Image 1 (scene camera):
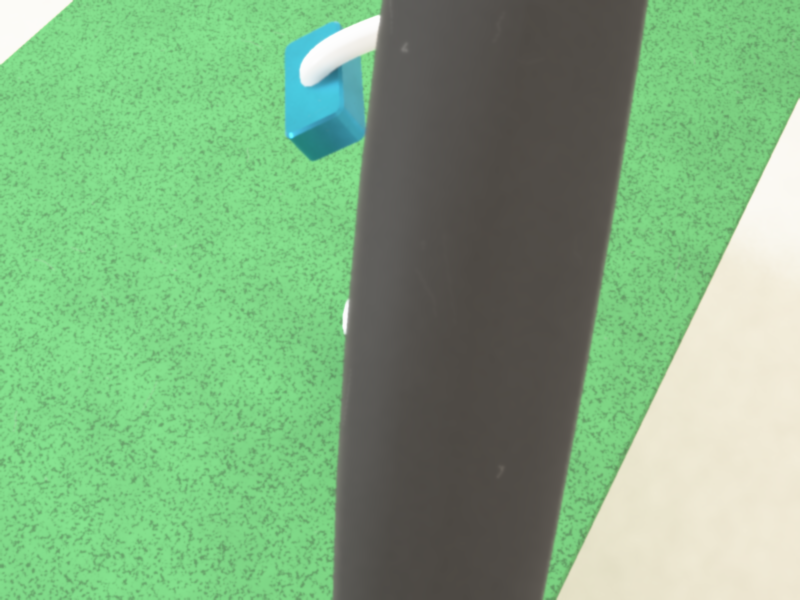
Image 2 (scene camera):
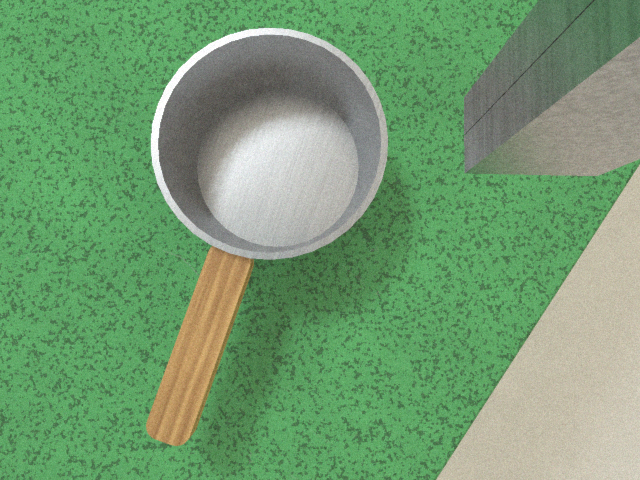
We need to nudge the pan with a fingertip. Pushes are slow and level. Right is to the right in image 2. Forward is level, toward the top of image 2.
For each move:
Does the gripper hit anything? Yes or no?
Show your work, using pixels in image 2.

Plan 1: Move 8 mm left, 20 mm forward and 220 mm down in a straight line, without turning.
Path of the gripper's tip: [527, 138] to [367, 210]
Height above the table: 213 mm to -7 mm
After 158 mm, a finger hits the pan at [374, 197].
Answer: Yes
